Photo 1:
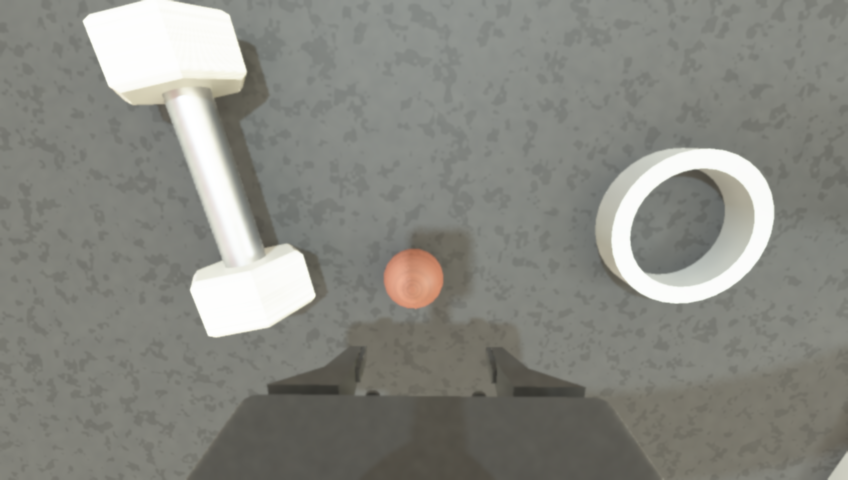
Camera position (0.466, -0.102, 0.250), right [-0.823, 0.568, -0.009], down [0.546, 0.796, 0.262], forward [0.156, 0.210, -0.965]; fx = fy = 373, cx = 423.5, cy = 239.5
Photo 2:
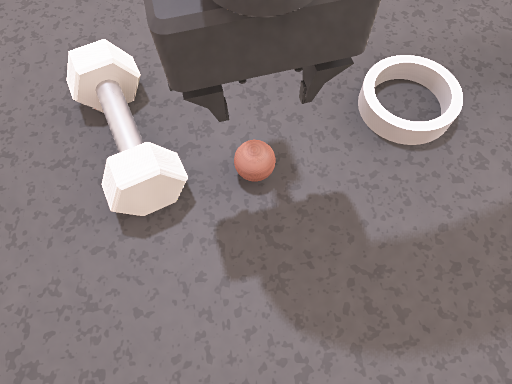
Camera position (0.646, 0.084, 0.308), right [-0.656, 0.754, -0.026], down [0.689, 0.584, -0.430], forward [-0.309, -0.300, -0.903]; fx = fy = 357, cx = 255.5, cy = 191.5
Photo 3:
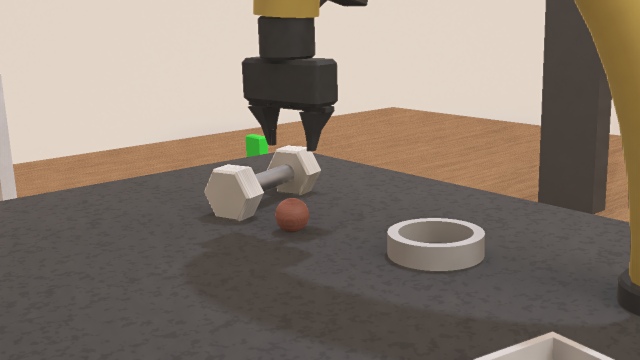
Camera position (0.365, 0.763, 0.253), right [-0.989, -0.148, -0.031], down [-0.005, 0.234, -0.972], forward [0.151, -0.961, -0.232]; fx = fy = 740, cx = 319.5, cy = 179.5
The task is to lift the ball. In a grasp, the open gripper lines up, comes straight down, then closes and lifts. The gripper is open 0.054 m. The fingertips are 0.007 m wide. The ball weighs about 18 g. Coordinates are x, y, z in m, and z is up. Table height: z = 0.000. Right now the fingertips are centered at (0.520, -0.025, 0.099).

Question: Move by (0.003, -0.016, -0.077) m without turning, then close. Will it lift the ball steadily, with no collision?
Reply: Yes

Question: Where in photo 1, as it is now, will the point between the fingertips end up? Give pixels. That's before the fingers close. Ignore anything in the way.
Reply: (409, 271)
